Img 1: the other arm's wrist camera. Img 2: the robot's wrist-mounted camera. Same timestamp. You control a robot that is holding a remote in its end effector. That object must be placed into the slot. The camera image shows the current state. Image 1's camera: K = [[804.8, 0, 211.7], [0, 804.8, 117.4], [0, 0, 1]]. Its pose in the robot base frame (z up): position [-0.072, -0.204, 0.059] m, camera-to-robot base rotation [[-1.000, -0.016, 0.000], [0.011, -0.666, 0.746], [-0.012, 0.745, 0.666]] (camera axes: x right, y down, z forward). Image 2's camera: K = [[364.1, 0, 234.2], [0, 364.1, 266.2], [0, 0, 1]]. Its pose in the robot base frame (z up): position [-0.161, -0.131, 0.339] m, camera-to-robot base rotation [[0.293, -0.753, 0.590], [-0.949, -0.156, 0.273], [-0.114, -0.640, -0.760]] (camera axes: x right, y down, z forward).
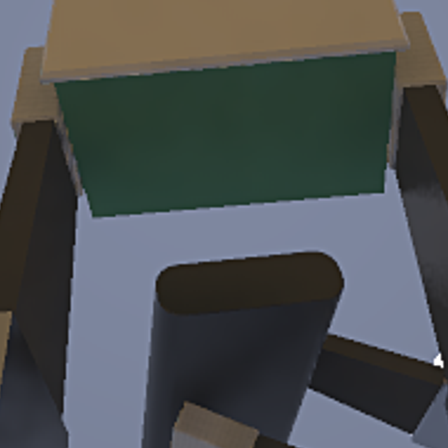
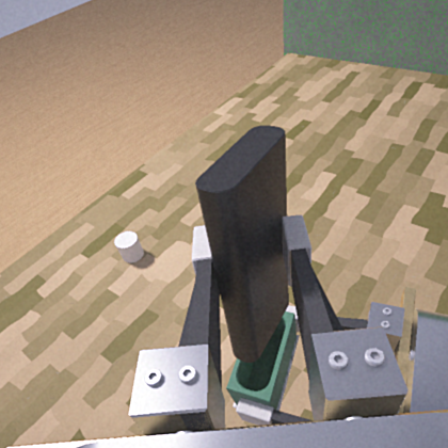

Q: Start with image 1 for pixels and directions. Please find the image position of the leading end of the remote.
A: (251, 281)
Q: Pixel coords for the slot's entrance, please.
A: (233, 158)
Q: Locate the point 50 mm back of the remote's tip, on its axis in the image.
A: (225, 398)
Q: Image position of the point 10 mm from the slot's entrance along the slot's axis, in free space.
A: (237, 195)
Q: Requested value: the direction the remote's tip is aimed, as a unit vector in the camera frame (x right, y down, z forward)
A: [0.10, -0.72, -0.69]
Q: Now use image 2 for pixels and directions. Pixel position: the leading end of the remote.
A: (262, 325)
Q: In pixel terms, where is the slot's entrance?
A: (262, 348)
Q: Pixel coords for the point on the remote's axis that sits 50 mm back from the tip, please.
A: (253, 242)
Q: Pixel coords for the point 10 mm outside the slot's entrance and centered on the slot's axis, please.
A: (260, 341)
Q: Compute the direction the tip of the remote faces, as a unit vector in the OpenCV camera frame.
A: [0.12, 0.71, 0.70]
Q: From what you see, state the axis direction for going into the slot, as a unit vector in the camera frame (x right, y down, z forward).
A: [0.16, 0.57, 0.81]
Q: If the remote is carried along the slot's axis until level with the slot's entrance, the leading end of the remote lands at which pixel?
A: (268, 352)
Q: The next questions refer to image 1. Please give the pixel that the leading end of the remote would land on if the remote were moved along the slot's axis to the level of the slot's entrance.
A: (241, 173)
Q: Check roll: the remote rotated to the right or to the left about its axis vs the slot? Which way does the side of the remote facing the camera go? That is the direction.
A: Right
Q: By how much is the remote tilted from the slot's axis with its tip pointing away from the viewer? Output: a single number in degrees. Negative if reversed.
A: -1
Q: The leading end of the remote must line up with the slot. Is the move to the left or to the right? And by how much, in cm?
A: Left, 0.1 cm
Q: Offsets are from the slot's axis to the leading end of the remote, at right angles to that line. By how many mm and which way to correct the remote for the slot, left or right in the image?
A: 1 mm left
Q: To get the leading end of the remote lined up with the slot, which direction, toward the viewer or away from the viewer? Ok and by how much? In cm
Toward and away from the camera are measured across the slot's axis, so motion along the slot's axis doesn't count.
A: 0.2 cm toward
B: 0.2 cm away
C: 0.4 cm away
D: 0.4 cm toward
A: C
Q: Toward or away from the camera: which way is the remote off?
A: Toward the camera
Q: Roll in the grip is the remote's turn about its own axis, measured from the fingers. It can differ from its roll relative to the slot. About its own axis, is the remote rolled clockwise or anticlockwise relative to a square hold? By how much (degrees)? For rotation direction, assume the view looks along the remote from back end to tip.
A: Clockwise, 32°
